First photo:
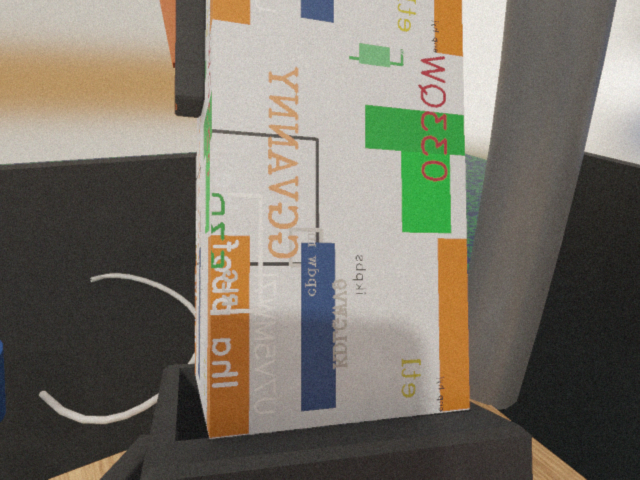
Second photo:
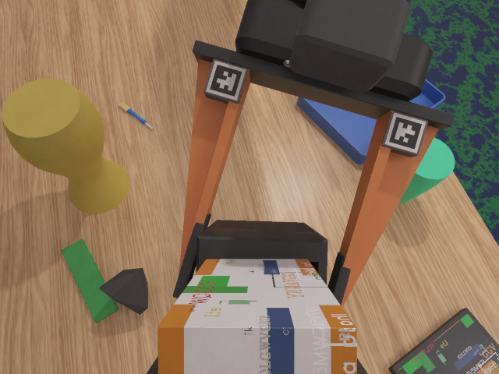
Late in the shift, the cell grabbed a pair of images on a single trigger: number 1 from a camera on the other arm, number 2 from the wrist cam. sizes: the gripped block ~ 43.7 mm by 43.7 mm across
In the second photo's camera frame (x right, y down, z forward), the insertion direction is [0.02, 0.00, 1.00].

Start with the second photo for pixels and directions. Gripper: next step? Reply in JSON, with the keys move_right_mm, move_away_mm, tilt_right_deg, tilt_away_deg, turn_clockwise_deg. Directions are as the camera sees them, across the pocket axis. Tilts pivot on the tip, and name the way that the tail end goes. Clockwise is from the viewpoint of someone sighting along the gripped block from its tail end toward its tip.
{"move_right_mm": 1.4, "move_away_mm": 3.1, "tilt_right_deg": 0, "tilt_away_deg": 0, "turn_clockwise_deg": 2}
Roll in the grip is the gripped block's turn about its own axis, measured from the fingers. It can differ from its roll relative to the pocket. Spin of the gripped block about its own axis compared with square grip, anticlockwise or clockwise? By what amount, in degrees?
0.0 degrees
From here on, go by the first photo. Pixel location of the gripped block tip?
x=311, y=388
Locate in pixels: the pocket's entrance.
x=300, y=385
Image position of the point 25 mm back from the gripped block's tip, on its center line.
x=311, y=264
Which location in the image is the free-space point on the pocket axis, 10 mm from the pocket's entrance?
x=300, y=337
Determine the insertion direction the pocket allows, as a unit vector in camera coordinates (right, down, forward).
[0.00, 1.00, -0.05]
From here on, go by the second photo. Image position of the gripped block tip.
x=257, y=309
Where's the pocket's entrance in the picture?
x=260, y=316
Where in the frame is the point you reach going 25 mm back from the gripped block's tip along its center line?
x=257, y=332
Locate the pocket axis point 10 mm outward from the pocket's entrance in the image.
x=260, y=325
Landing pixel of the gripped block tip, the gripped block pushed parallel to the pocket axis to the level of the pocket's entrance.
x=257, y=309
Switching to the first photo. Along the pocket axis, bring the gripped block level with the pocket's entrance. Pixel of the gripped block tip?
x=311, y=389
